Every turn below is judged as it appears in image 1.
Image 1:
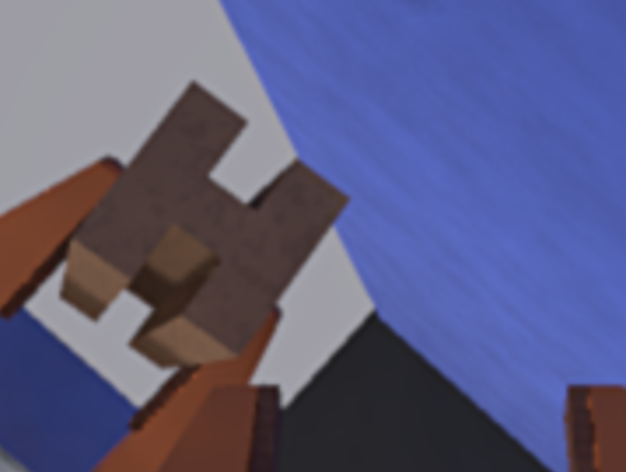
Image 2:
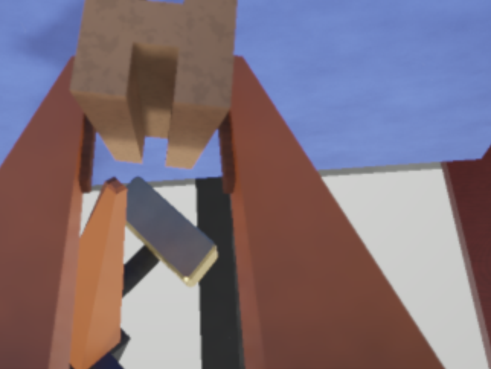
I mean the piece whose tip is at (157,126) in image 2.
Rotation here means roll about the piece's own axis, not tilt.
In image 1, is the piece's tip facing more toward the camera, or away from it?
Toward
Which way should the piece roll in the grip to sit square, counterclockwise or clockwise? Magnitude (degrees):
6° clockwise
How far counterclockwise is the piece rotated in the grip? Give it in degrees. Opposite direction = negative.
6
